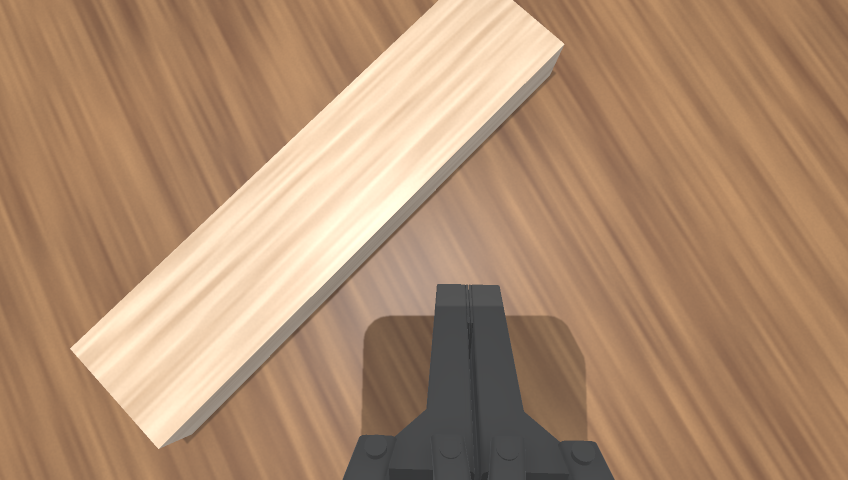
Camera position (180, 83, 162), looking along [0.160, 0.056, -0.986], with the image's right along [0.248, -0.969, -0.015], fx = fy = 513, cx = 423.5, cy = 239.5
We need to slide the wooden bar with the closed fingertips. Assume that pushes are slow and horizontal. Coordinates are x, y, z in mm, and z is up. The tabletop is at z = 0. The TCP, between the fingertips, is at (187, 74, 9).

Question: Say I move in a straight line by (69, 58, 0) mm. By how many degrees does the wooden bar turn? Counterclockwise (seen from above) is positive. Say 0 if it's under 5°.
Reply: 32

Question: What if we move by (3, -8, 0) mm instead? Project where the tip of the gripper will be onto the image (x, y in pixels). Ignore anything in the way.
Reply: (495, 309)

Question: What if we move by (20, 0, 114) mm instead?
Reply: (613, 35)

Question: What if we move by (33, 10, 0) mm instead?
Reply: (460, 197)

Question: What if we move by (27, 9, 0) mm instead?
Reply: (457, 219)

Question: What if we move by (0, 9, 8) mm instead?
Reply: (436, 303)
